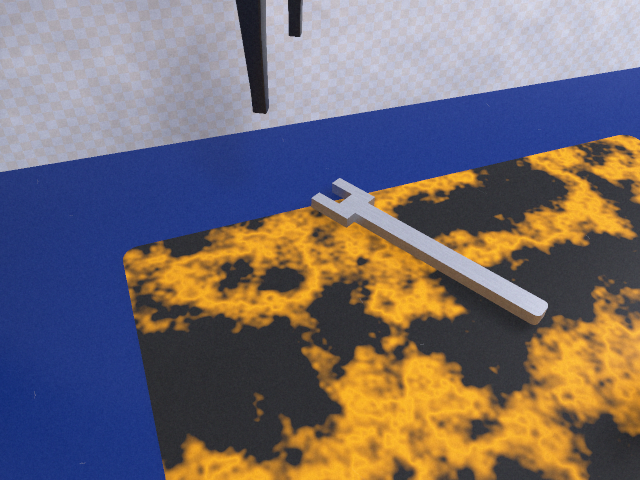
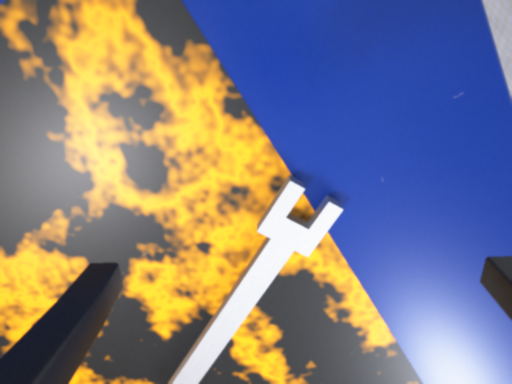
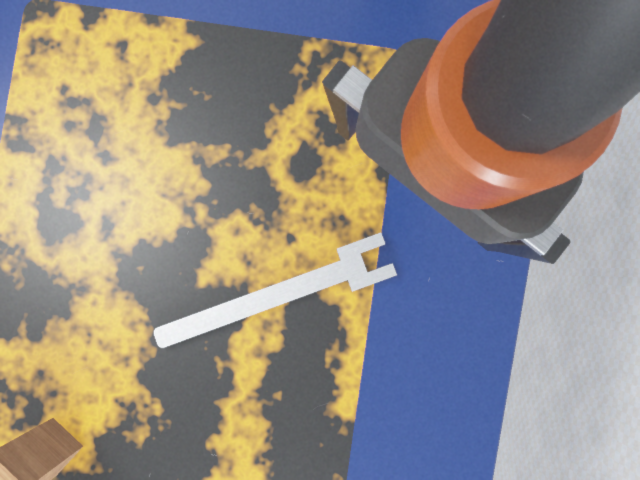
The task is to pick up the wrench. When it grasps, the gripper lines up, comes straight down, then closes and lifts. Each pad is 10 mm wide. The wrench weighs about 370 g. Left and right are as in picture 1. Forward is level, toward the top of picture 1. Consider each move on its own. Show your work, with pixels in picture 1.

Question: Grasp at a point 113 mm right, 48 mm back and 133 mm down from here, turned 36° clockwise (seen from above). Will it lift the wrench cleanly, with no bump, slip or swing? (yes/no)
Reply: Open fingertips: (371, 274) and (452, 212)
Their height above the table: 6 mm
Way in: clear.
The fingers overlap it by 5 mm from their tips.
Width at the pads: 18 mm
Once gripped, the pads press on it head-on.
Weight: about 370 g
Center of mass: (413, 242), 1 mm horizontally from the middle of where it's gripped
The pads can hold that.
Answer: yes

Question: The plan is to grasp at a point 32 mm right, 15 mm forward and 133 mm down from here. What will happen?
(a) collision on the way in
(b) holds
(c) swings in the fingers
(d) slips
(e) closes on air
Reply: Open fingertips: (308, 233) and (328, 159)
Their height above the table: 5 mm
Way in: clear.
The fingers overlap it by 6 mm from their tips.
They meet a corner or a slope.
That's too steep for friction to hold.
Answer: d
